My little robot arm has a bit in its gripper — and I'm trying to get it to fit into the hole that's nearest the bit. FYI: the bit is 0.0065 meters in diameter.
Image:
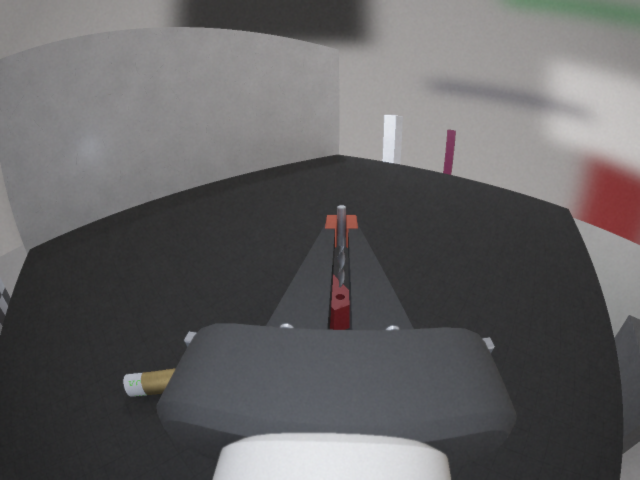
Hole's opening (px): (340, 296)
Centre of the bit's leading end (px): (340, 285)
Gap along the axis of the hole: 13 mm
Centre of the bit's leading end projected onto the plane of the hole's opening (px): (340, 297)
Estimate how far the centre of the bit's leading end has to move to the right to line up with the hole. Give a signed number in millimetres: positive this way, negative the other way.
0
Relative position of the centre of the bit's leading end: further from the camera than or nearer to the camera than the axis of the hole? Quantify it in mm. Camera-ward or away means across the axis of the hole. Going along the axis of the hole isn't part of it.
1 mm nearer
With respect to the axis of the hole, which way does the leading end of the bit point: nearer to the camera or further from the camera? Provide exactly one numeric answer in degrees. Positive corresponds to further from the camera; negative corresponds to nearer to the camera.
-1
